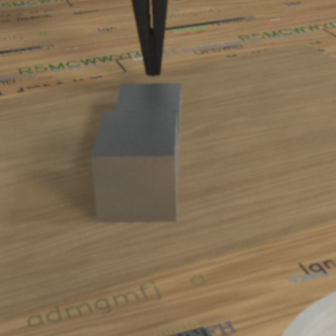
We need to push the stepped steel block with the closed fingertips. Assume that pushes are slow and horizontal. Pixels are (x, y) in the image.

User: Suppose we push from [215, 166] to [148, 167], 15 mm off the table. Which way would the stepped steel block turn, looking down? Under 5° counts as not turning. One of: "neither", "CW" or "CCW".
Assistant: CW
